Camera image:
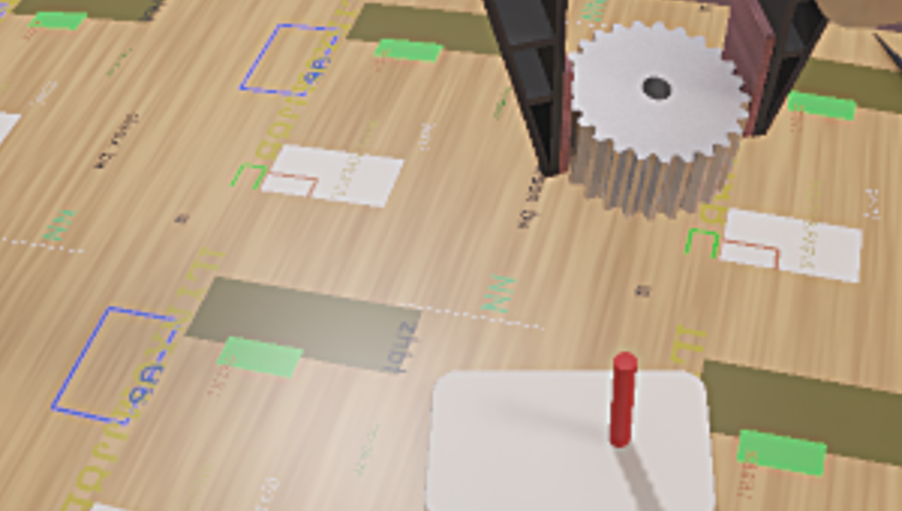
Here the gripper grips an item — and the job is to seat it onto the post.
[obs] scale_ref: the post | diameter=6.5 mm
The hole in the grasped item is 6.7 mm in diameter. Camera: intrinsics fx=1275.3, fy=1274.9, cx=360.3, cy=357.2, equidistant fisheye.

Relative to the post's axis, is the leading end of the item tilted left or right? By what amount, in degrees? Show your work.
Leading end at [643, 148]
20 mm back along its center line: [656, 88]
If it were straight, that would be at [646, 77]
The difference has a component of 10.7 px right
At about 4.67 px/mm, that's 10.7 / 4.67 = 2.3 mm
Its rear end leans asin(2.3 / 20) = 7° that way, so its leading end points left
=> Left, 7°
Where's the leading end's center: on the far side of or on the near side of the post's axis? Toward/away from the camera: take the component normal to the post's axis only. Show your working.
Leading end at [643, 148], post at [625, 361]
Gap along the axis ≈ 78.3 mm
Pushed straight on, it lands at [628, 369]
Its miss has a component of 8.5 px to the near side
Scale that way ≈ 2.86 px/mm
Offset = 8.5 / 2.86 = 3.0 mm
=> Near side
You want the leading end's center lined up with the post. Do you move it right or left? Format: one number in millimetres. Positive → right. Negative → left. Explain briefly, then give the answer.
Leading end at [643, 148], post at [625, 361]
Gap along the axis ≈ 78.3 mm
Pushed straight on, it lands at [628, 369]
Its miss has a component of 3.7 px right
Scale that way ≈ 3.69 px/mm
Offset = 3.7 / 3.69 = 1.0 mm
=> -1.0
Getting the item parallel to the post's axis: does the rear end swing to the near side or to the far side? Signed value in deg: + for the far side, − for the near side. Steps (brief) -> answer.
If it were straight, the item would be seen about 49° from end-on
It's seen about 41° from end-on
Its rear end leans 49 - 41 = 8° to the near side, so its leading end points to the far side
=> +8
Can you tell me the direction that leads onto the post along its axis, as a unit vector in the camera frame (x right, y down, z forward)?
[0.11, 0.64, 0.76]
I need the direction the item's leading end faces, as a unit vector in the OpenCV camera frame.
[0.03, 0.50, 0.87]
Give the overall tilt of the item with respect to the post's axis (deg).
11°
